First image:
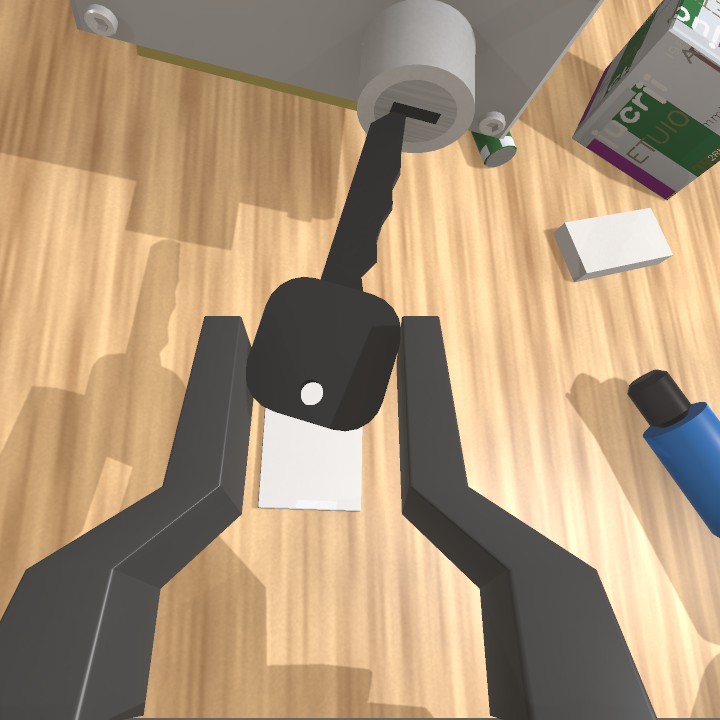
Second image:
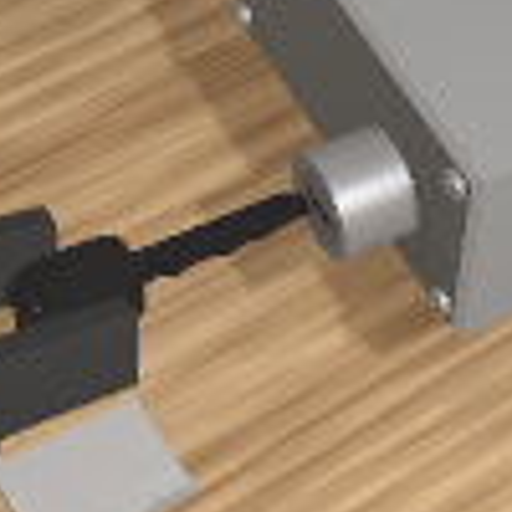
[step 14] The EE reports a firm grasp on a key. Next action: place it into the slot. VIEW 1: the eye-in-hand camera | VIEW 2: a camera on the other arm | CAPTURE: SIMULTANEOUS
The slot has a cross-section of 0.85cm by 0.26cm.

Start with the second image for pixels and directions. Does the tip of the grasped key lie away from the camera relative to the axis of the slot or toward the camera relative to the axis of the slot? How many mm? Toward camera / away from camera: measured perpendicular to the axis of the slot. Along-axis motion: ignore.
Away, 2.4 mm
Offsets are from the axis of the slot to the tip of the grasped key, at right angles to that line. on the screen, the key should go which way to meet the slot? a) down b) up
a
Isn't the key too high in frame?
Yes
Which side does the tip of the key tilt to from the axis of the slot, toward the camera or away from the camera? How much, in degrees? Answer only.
Toward, 17 degrees
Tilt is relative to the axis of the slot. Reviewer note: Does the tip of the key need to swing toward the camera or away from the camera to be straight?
The tip needs to swing 17° away from the camera.
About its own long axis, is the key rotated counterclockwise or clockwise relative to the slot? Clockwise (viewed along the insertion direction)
Counterclockwise
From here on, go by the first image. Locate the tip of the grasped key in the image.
(398, 117)
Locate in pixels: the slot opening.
(415, 113)
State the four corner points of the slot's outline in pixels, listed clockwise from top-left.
(393, 101), (441, 113), (435, 124), (389, 112)
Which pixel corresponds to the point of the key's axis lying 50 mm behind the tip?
(311, 395)
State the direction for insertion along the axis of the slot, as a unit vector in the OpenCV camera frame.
[0.07, -0.94, 0.33]
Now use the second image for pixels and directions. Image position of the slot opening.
(318, 208)
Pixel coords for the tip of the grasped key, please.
(308, 203)
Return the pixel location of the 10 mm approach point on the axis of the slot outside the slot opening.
(266, 229)
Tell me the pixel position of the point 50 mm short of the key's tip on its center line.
(39, 310)
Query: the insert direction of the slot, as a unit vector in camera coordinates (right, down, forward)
[0.87, -0.39, 0.30]
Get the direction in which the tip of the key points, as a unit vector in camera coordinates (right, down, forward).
[0.93, -0.37, 0.02]
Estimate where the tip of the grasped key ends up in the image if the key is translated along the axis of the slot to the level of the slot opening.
(311, 202)
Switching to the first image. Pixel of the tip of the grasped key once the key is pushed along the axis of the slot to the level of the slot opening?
(399, 114)
